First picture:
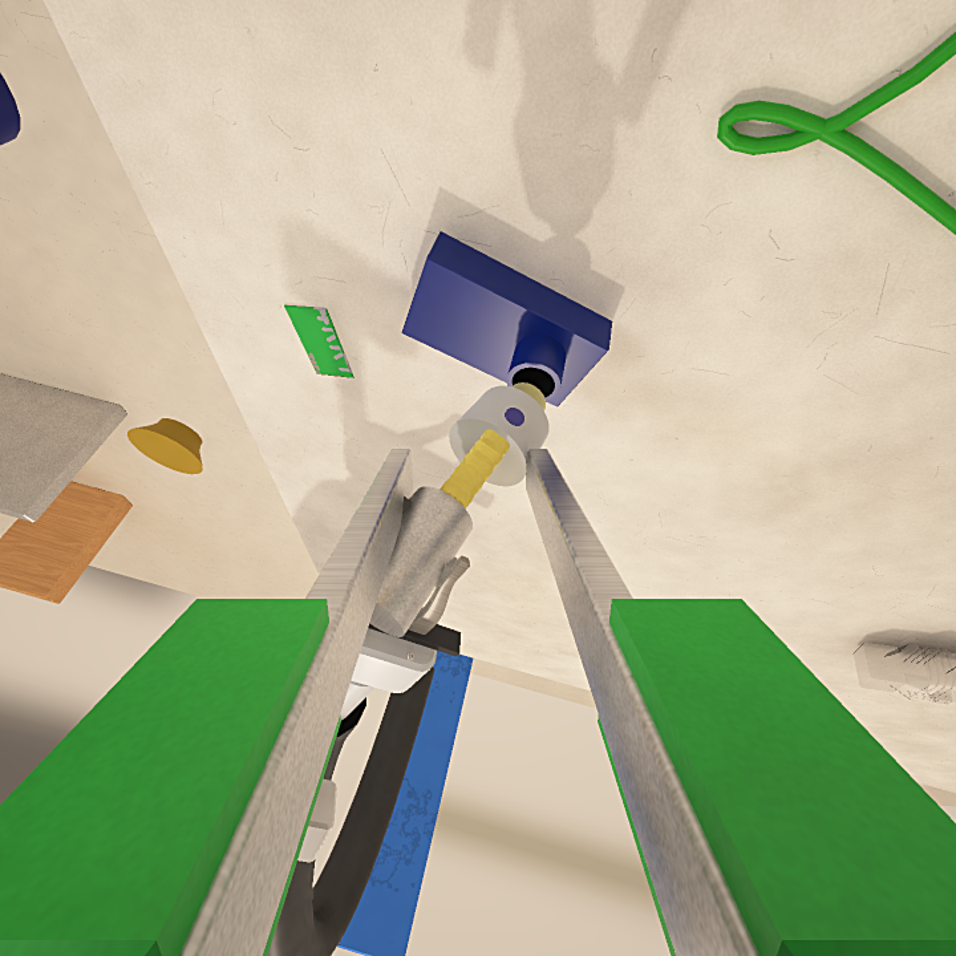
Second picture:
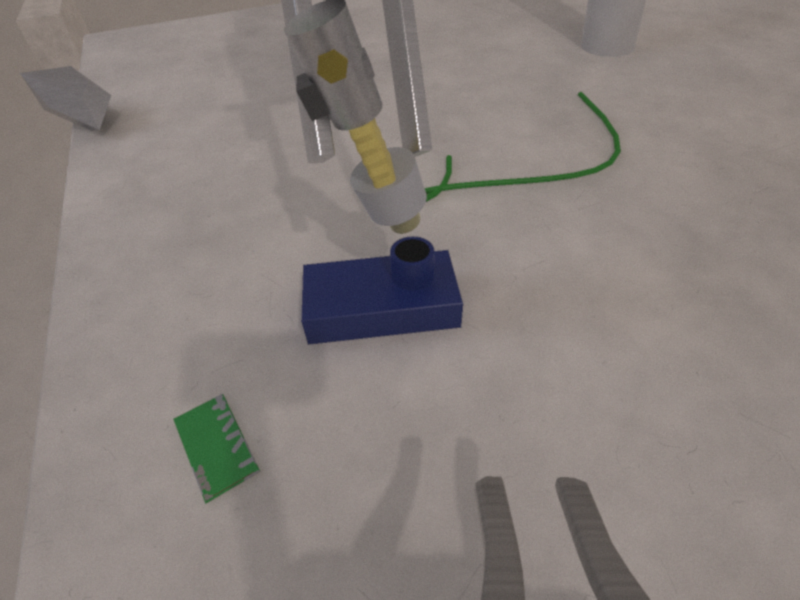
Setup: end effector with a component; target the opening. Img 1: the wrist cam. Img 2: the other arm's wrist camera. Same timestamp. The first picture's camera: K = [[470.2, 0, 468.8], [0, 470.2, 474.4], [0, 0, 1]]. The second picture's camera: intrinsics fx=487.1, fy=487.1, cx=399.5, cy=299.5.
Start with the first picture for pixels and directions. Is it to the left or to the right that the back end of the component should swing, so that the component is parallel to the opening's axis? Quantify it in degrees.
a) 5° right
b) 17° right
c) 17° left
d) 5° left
b

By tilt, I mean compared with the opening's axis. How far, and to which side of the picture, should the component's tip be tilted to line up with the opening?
17° to the left

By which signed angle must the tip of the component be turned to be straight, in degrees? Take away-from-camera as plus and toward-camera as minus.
-4°

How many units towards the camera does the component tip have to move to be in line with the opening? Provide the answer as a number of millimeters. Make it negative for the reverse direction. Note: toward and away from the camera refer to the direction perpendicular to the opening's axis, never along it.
-4.7

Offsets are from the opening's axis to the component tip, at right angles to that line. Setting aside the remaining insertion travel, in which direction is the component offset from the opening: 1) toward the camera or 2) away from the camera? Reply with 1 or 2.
1

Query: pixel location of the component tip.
[528, 399]

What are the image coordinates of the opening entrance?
[533, 384]

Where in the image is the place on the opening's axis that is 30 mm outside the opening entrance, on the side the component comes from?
[518, 449]

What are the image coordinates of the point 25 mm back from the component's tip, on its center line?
[492, 446]

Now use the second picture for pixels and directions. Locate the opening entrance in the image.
[412, 250]

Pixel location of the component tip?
[405, 222]

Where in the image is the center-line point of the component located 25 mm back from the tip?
[385, 176]

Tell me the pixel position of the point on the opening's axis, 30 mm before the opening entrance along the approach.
[410, 192]

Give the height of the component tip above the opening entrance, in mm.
12.1

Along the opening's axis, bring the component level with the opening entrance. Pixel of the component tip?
[406, 244]

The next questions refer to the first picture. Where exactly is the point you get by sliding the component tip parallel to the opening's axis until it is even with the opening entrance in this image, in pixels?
[534, 374]
